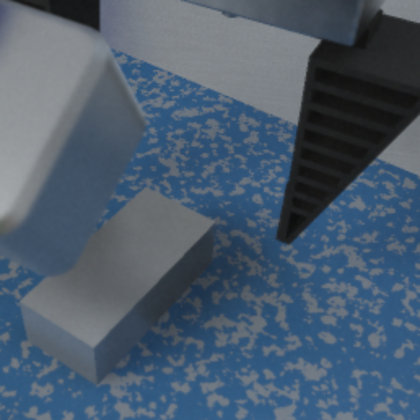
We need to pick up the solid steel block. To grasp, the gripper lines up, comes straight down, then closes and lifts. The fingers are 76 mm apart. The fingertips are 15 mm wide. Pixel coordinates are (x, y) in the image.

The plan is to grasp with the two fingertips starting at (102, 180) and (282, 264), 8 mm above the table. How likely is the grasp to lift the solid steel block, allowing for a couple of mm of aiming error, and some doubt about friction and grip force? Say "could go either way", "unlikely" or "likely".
could go either way
